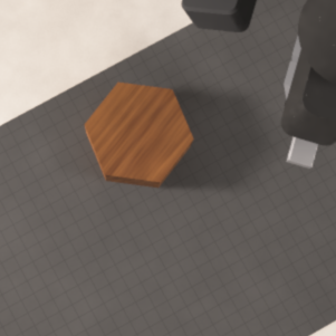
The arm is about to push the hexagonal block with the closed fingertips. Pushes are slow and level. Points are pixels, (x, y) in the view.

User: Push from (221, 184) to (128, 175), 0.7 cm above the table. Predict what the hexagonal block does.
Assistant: It slides, and turns clockwise by about 35° (seen from above).

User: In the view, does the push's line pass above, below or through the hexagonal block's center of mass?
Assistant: Below it

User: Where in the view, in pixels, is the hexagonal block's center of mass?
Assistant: (138, 136)

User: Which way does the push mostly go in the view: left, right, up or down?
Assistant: left
